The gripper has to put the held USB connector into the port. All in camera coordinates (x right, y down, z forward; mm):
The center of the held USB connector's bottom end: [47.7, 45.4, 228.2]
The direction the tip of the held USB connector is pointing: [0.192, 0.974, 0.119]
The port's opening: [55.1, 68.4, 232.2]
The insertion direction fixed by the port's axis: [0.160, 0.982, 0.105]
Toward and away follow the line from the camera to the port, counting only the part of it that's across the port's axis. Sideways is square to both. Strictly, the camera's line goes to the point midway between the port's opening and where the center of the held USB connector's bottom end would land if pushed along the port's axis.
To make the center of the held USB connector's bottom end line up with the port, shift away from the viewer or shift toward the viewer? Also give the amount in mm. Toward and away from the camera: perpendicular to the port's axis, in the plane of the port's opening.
2.1 mm away

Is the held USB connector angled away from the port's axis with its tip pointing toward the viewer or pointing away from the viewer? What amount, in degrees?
1° away

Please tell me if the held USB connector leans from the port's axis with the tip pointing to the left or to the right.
Right

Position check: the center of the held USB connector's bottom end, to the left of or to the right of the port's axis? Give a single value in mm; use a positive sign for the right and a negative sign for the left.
-3.3
